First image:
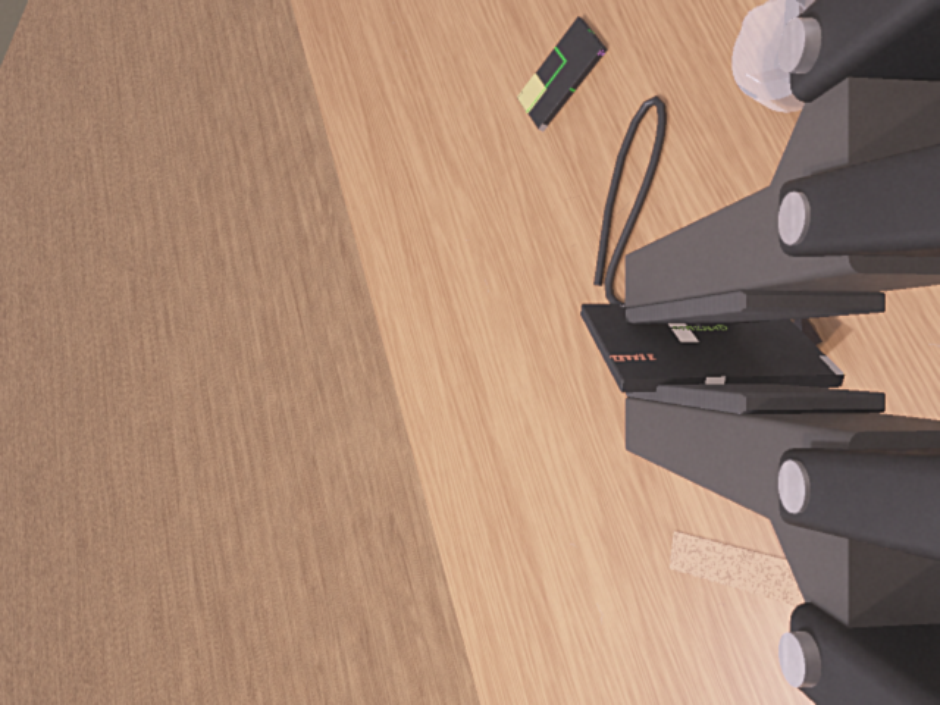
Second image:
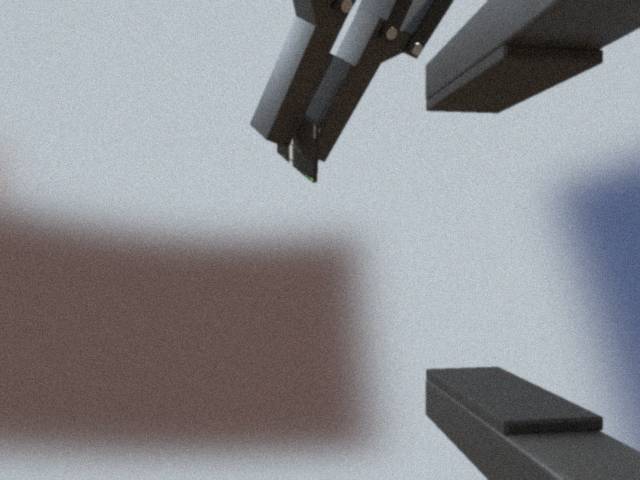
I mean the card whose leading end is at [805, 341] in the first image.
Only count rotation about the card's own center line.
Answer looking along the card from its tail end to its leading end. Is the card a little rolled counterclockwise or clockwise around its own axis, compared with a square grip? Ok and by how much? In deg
28 degrees clockwise
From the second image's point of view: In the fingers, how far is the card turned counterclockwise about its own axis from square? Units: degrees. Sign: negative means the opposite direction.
28
